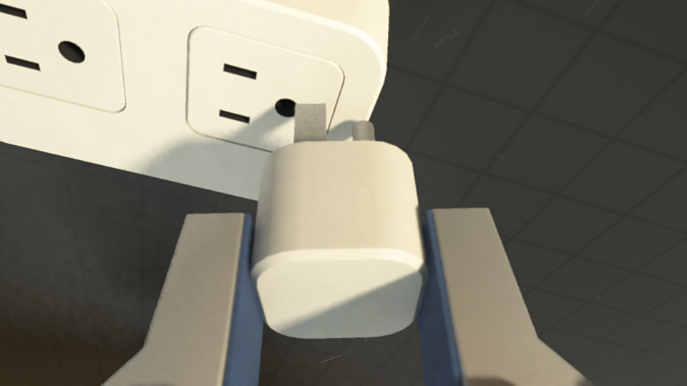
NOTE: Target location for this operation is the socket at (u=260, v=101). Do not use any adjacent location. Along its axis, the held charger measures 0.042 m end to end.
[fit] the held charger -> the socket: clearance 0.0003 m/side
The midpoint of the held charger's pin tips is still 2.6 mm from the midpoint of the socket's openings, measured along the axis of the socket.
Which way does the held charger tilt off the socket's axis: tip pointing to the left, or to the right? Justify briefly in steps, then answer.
Tip at (335, 127)
30 mm back along its center line: (338, 241)
If it were straight, that would be at (320, 237)
The difference has a component of 19.0 px to the right
At about 5.52 px/mm, that's 19.0 / 5.52 = 3.4 mm
Its back end leans asin(3.4 / 30) = 7° that way, so its tip points to the left
Answer: Left
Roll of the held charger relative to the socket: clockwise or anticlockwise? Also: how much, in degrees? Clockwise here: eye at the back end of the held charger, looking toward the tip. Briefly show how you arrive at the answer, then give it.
Across its tip, its midline runs from (298, 127) to (373, 126)
Matched to the socket, that would run from (299, 120) to (371, 133)
So it's rolled about 15° anticlockwise
Answer: 15 degrees anticlockwise
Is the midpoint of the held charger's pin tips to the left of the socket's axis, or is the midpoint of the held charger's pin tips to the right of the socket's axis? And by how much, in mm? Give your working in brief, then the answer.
Tip at (335, 127), socket at (260, 101)
Gap along the axis ≈ 2.6 mm
Pushed straight in, it lands at (336, 119)
Its miss has a component of 78.6 px to the right
Scale that way ≈ 4.58 px/mm
Offset = 78.6 / 4.58 = 17.2 mm
Answer: 17.2 mm right
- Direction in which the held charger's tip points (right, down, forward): [-0.02, -0.78, 0.63]
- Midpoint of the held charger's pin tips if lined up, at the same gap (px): (258, 108)
